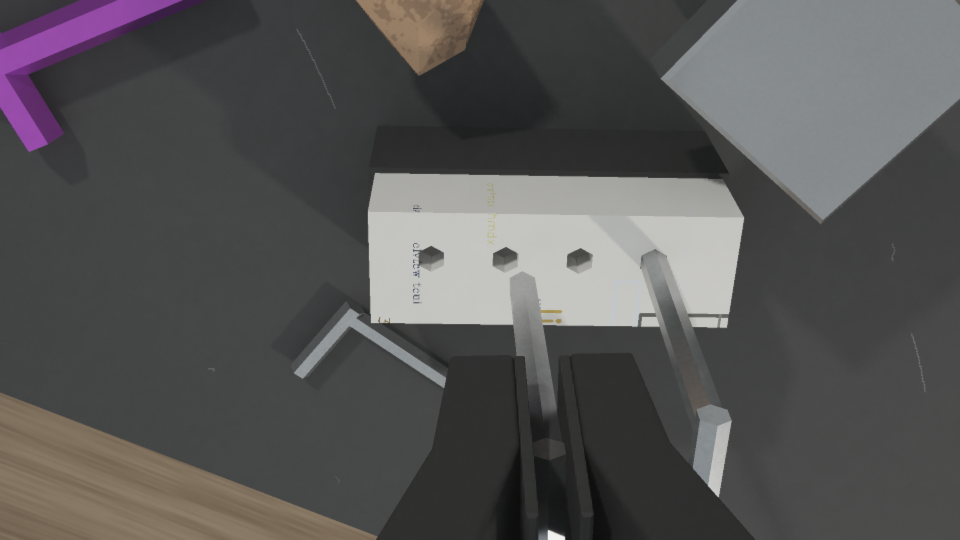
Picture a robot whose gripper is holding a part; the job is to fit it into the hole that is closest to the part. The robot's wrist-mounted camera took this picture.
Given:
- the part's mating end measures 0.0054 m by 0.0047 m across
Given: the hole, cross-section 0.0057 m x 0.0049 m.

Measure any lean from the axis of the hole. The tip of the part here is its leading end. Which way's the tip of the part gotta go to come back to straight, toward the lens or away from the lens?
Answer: Toward

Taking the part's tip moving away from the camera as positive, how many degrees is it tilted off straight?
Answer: 5°

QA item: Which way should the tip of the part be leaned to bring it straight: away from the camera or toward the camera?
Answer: The tip should be leaned 5° toward the camera.

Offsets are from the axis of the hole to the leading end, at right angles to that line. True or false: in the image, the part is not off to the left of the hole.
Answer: True

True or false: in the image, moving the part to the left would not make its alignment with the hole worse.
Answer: True
